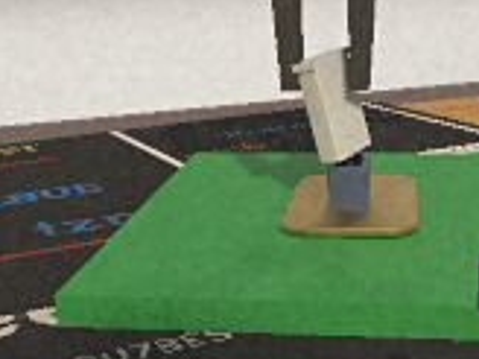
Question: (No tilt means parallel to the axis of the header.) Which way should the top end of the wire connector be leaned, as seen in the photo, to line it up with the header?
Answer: Right
